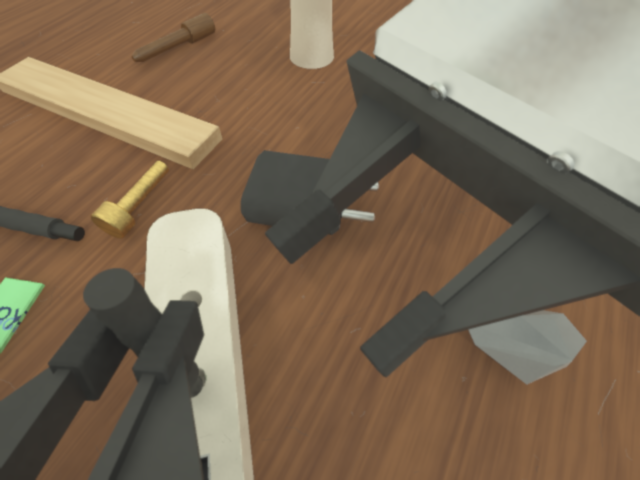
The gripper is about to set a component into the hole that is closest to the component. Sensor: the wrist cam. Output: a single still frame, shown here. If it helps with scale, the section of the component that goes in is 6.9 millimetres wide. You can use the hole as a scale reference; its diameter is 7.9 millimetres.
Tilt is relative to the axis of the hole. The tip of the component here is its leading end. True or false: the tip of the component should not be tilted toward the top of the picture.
False
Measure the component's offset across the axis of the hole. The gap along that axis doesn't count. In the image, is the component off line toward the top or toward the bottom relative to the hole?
Toward the bottom
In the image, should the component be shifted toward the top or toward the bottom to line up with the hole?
Toward the top
